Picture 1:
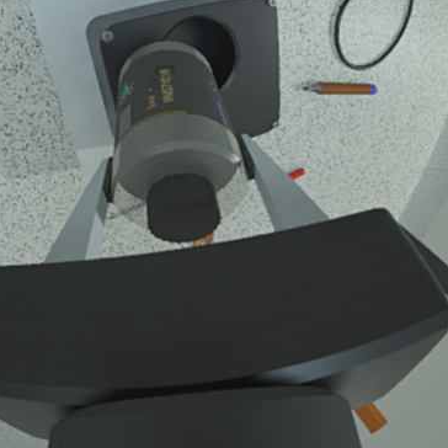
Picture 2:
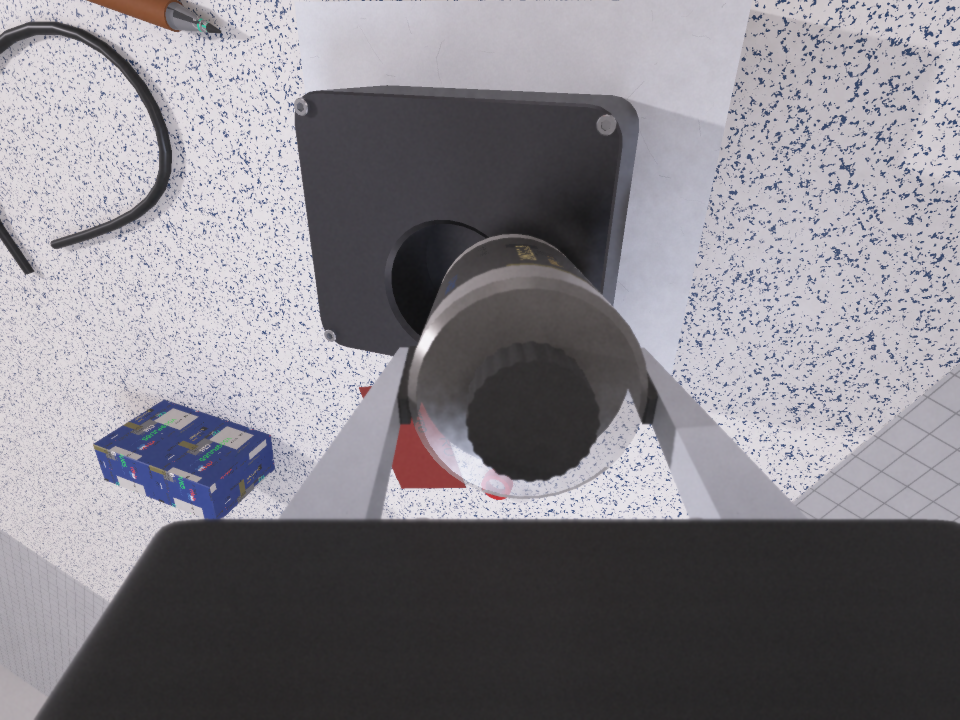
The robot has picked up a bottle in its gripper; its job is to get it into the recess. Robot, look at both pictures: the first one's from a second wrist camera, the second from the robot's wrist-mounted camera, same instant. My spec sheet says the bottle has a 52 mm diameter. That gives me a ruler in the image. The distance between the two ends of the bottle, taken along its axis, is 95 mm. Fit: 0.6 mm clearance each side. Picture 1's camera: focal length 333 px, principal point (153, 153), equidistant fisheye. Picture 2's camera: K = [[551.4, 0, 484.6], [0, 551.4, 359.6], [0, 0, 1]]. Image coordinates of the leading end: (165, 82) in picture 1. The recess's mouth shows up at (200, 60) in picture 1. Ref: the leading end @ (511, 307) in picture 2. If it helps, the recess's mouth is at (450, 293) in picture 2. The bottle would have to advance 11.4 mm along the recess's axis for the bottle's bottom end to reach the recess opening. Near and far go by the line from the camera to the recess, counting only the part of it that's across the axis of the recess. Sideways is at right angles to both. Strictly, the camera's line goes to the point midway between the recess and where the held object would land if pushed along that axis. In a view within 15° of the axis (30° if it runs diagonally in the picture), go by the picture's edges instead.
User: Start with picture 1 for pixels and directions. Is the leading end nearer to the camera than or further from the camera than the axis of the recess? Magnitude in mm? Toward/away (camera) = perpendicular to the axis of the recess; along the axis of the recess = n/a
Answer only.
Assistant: Nearer, 18.5 mm
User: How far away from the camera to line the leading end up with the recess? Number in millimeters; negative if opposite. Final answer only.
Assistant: 18.5
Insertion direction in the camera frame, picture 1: [-0.33, -0.46, 0.82]
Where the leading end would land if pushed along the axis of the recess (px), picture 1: (158, 77)
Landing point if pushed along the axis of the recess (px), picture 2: (520, 296)
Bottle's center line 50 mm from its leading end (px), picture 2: (519, 351)
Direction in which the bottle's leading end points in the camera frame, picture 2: [0.00, -0.32, 0.95]
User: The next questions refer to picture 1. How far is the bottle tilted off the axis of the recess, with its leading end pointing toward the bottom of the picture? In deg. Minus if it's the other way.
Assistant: -20
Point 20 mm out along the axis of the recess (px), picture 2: (428, 312)
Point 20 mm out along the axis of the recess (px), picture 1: (216, 68)
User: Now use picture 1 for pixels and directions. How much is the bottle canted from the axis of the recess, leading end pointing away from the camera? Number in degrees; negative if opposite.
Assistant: 7
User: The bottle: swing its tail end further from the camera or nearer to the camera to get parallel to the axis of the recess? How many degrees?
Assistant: Further, 7°
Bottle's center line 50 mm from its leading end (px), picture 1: (173, 140)
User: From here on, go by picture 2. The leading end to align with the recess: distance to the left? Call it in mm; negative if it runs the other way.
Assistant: 28.3
